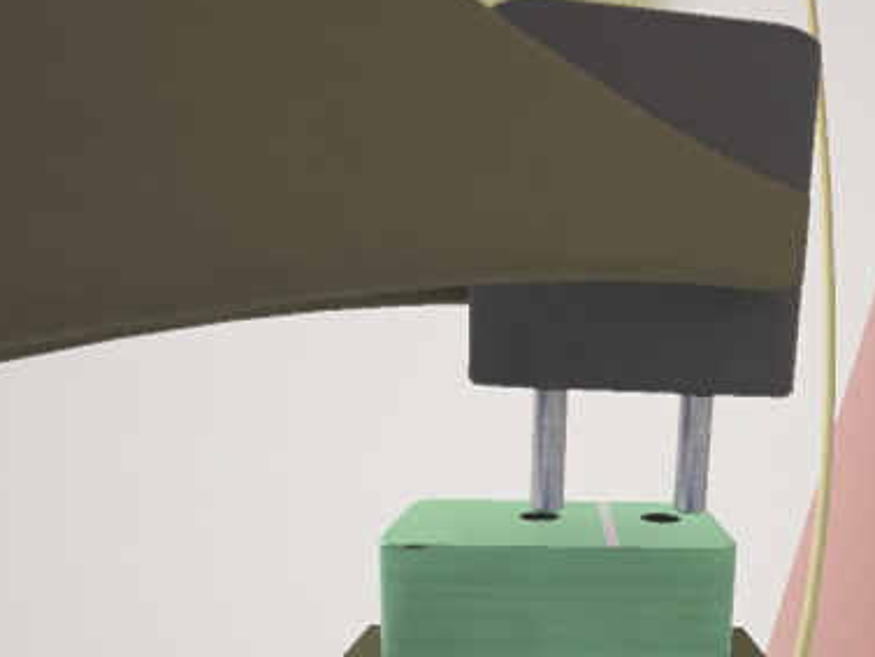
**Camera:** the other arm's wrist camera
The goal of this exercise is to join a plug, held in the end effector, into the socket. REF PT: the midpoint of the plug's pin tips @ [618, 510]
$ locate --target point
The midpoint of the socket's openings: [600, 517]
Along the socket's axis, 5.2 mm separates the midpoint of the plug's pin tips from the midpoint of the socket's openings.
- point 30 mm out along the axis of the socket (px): [605, 321]
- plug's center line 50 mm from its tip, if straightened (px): [631, 99]
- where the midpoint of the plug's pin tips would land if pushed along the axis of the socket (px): [617, 549]

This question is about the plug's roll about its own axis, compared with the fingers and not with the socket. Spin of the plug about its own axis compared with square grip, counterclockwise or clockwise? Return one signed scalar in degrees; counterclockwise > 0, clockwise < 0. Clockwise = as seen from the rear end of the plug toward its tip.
-26

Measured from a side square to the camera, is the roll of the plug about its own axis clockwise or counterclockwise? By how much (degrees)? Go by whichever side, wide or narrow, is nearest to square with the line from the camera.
counterclockwise, 11°

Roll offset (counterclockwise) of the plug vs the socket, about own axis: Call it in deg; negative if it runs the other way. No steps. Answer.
6

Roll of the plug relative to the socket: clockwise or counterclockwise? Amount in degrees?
counterclockwise, 6°

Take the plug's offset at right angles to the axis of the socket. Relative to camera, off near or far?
Near
